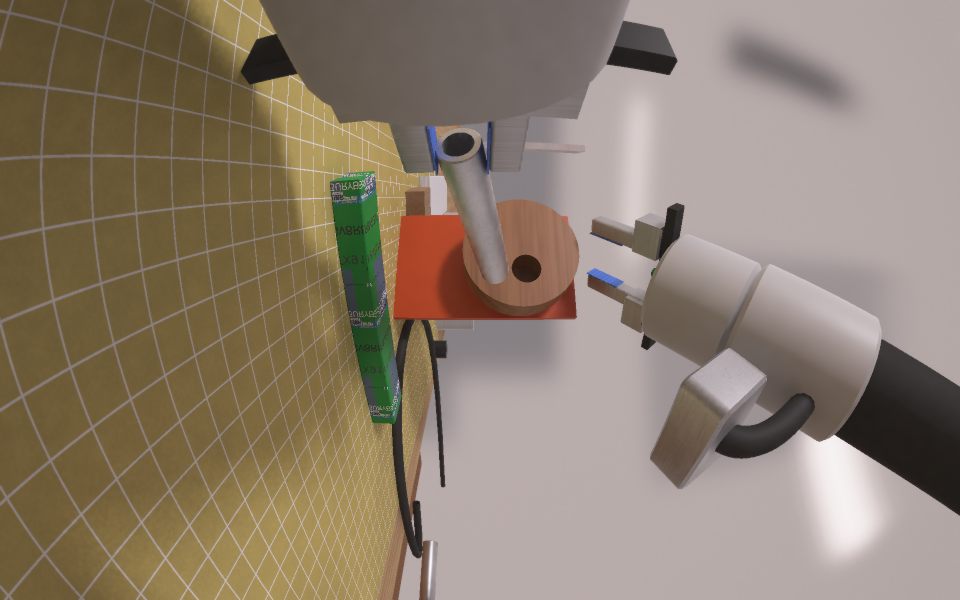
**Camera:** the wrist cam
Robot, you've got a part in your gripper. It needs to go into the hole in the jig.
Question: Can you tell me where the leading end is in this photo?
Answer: (495, 270)

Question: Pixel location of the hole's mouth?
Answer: (526, 268)

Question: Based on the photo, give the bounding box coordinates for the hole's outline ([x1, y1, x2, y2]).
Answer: [511, 254, 541, 282]

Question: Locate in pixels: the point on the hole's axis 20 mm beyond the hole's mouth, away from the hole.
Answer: (530, 255)

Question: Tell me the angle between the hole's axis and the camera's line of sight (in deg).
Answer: 23

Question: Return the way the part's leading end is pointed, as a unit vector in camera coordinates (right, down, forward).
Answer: [0.15, 0.32, 0.94]

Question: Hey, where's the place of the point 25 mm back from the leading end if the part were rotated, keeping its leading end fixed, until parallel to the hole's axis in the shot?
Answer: (496, 252)

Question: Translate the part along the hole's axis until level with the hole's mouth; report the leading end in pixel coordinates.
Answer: (493, 286)

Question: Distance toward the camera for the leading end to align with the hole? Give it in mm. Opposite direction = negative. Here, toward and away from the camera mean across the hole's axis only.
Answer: -17

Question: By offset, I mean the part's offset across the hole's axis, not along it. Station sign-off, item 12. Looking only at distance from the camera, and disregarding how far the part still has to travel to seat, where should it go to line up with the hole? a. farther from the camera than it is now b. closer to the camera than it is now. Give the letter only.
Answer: a

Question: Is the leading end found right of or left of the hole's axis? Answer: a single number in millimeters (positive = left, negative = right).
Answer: +18

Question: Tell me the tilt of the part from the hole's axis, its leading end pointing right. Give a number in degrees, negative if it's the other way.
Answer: +9

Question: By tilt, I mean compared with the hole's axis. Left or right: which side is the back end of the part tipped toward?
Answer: Left

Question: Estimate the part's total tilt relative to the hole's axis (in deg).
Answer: 9
